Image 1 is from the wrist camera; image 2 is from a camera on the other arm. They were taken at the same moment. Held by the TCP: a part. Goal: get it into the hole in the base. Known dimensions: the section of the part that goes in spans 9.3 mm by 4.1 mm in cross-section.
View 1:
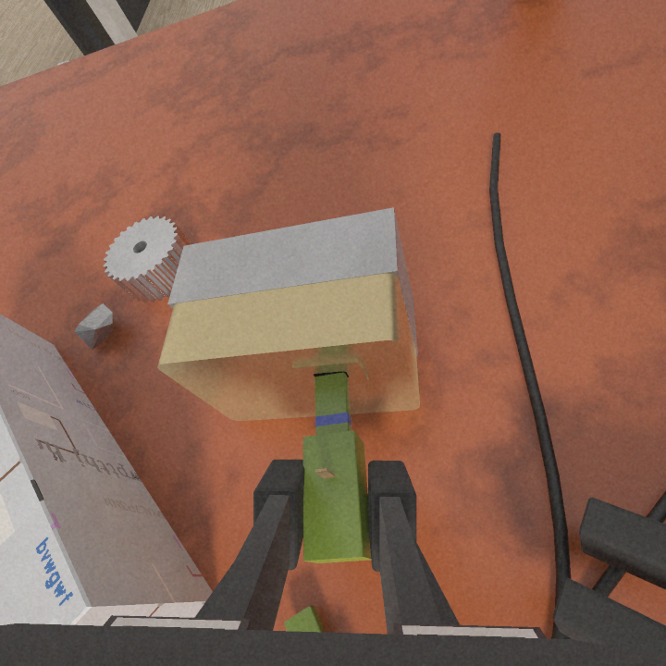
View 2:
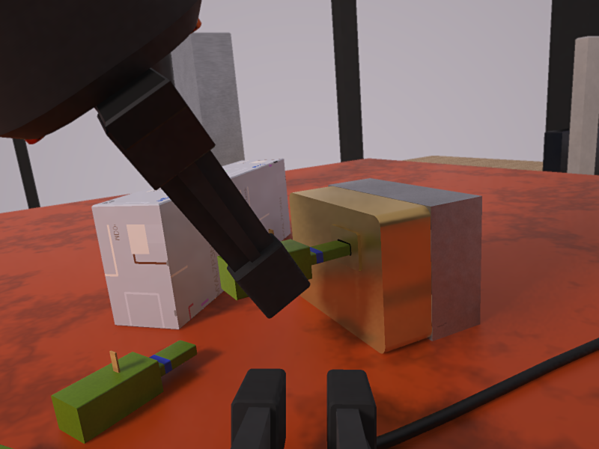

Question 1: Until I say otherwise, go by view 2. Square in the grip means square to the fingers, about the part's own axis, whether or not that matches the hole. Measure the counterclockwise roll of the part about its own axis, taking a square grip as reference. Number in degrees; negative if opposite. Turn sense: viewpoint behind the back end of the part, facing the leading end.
14
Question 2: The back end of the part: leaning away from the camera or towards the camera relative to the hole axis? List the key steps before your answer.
If it were straight, the part would be seen about 61° from end-on
It's seen about 57° from end-on
Its back end leans 61 - 57 = 4° towards the camera, so its leading end points away from the camera
=> Towards
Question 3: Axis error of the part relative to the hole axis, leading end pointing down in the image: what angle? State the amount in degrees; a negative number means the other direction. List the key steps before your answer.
Leading end at [343, 247]
30 mm back along its center line: [273, 265]
If it were straight, that would be at [270, 263]
The difference has a component of 2.2 px down in the image
At about 2.83 px/mm, that's 2.2 / 2.83 = 0.8 mm
Its back end leans asin(0.8 / 30) = 2° that way, so its leading end points up in the image
=> -2
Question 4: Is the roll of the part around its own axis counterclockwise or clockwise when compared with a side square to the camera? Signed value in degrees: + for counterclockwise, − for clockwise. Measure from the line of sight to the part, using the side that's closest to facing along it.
-20
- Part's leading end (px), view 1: [331, 377]
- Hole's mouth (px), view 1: [331, 375]
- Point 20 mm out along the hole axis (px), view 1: [328, 443]
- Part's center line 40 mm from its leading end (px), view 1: [337, 525]
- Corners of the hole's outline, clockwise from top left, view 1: [313, 374], [345, 371], [349, 377], [317, 380]
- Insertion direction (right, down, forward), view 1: [0.03, -0.86, 0.50]
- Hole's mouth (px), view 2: [344, 247]
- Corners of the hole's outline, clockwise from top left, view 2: [337, 238], [350, 244], [351, 255], [338, 249]
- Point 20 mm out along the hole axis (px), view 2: [297, 257]
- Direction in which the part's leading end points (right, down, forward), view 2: [0.86, -0.20, 0.48]
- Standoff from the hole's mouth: 0.5 mm
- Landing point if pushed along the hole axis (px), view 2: [344, 247]
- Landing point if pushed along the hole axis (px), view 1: [331, 375]
